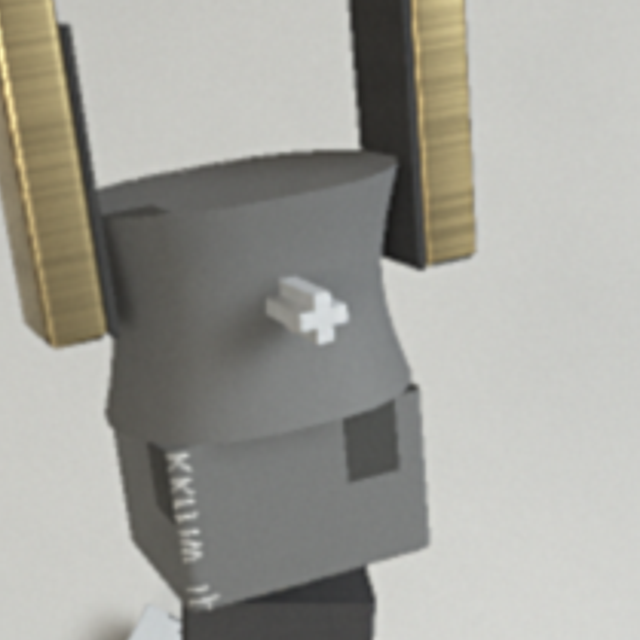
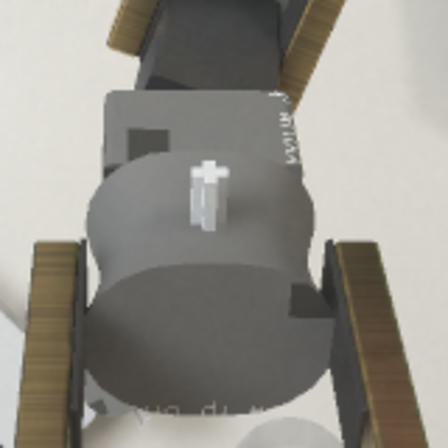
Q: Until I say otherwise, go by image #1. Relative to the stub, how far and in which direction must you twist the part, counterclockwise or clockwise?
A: Twist it 19° clockwise.

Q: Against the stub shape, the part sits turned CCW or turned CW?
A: CCW

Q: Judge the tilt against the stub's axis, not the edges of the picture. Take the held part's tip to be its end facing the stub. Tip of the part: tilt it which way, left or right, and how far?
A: 8° to the left

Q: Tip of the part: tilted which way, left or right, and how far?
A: 8° to the right

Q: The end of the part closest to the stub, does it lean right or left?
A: It leans right.
